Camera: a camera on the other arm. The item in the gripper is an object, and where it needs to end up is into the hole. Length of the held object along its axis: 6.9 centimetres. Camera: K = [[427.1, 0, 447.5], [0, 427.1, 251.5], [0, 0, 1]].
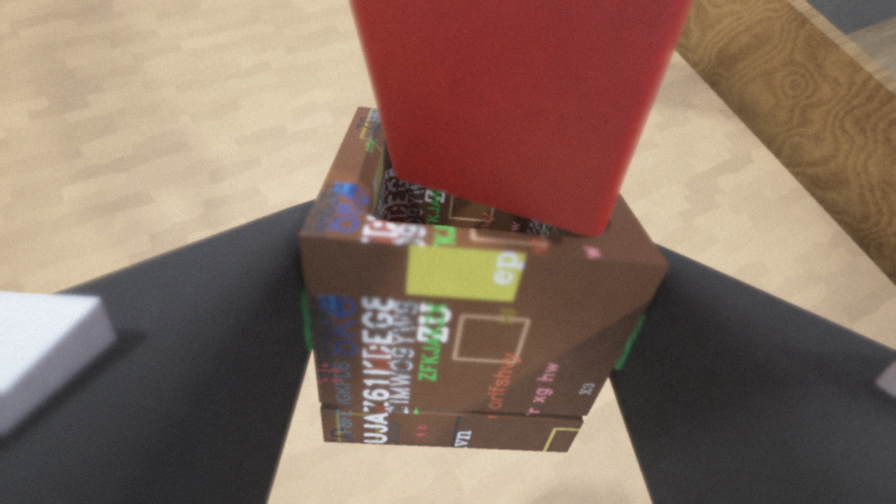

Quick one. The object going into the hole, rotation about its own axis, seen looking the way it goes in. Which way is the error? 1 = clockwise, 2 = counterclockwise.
1
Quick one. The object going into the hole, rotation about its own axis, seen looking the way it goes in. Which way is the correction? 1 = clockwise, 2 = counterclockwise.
2
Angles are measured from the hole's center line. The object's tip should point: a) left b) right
a
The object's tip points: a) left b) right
b
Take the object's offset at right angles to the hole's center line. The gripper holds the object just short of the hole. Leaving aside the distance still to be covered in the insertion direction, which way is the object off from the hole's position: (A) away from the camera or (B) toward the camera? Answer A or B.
B
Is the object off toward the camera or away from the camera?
toward the camera
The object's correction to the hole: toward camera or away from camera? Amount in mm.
Away from camera, 5.4 mm.
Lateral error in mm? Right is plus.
6.3 mm
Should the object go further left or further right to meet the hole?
left
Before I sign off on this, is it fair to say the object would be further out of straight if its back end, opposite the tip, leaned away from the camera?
No
